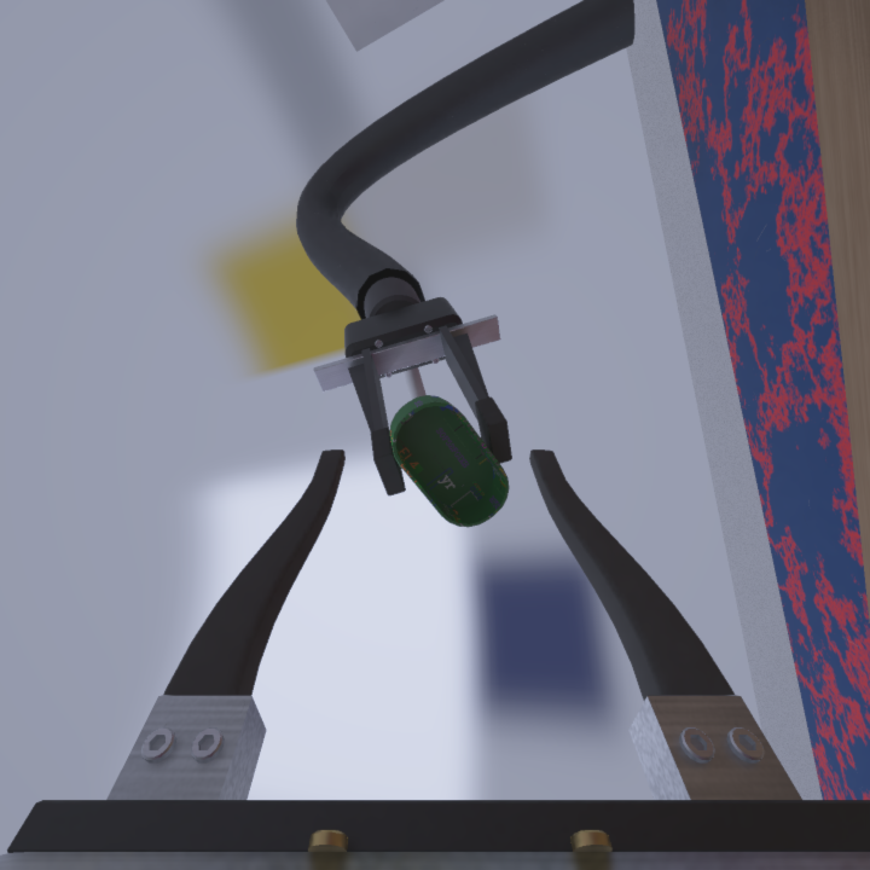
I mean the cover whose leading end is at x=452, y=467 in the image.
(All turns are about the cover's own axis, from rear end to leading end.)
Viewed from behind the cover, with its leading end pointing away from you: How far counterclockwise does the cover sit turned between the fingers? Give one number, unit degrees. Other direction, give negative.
-21.1
